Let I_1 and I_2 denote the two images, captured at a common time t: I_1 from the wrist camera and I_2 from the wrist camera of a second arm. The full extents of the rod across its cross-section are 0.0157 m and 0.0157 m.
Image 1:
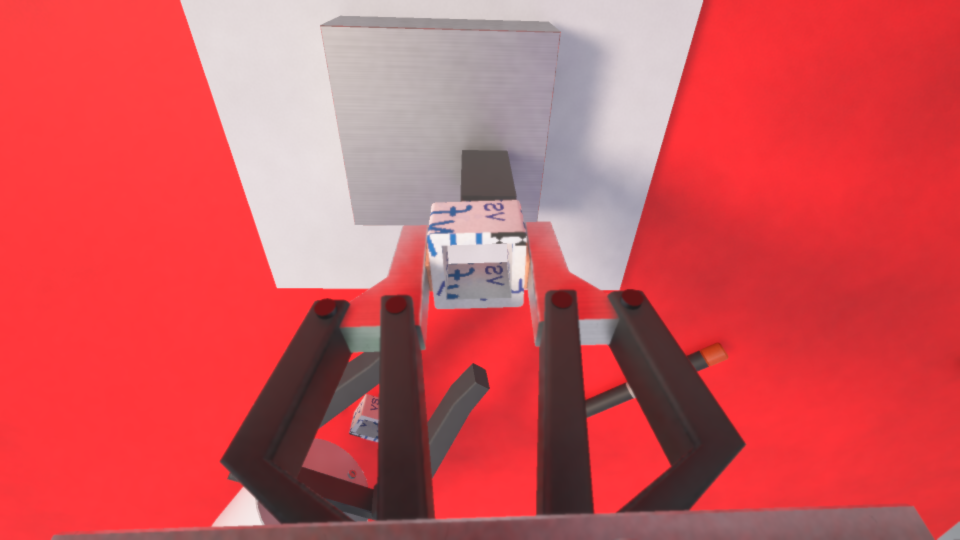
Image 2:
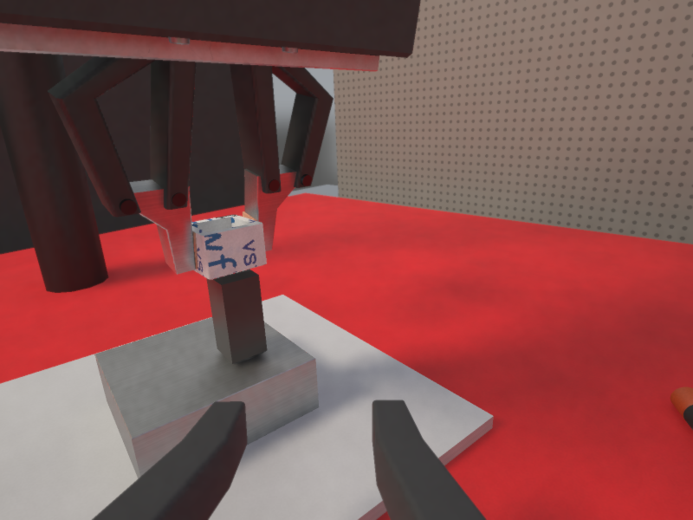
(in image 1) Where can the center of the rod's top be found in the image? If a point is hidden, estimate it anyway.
(487, 223)

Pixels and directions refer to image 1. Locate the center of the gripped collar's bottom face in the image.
(477, 238)

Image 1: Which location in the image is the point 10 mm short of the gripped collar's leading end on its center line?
(477, 258)

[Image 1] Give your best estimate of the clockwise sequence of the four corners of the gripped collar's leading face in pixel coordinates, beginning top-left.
(431, 202), (520, 199), (517, 270), (438, 272)

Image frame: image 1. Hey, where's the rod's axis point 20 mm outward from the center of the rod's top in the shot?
(490, 265)

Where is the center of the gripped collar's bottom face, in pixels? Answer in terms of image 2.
(225, 264)

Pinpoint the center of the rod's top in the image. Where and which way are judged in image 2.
(231, 269)

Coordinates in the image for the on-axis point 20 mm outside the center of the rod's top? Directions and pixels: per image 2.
(225, 220)

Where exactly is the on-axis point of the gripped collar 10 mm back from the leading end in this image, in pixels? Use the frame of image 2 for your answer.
(222, 239)

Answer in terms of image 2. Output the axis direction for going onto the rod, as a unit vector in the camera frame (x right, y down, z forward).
[0.03, 0.95, 0.32]

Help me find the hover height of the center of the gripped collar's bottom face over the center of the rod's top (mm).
3.7

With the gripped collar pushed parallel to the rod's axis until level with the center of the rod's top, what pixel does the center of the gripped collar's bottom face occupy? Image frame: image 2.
(226, 273)

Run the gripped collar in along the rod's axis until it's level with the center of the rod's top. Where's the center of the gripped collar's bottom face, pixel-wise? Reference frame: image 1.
(476, 231)

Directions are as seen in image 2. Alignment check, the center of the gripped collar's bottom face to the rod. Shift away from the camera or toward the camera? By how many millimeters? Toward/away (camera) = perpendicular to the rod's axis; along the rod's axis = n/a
3.5 mm away

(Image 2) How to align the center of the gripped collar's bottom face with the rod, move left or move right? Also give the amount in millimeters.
2.0 mm right

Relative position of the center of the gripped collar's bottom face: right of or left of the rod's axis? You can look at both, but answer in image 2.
left

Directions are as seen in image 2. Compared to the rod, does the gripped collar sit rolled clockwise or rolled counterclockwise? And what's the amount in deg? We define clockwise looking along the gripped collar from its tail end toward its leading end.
2.8° counterclockwise

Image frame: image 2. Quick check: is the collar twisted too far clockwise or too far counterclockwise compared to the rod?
counterclockwise
